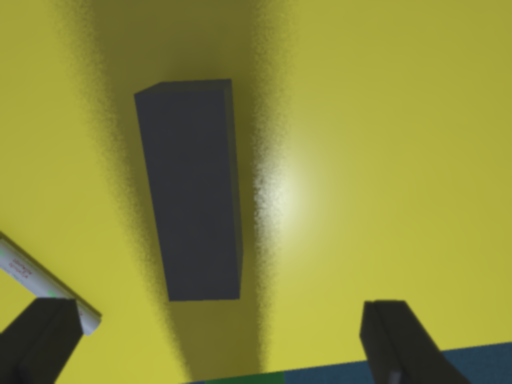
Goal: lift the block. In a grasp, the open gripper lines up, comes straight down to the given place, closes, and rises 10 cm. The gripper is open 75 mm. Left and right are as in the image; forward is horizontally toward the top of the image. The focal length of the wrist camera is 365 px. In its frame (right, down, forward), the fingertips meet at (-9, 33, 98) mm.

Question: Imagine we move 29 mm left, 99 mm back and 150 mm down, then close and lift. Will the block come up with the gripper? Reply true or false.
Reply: false

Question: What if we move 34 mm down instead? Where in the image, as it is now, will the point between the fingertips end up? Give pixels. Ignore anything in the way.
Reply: (229, 249)

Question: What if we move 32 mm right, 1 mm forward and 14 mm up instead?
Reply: (351, 357)

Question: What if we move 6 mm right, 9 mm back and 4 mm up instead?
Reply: (240, 355)

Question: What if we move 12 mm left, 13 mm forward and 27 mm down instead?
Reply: (189, 225)
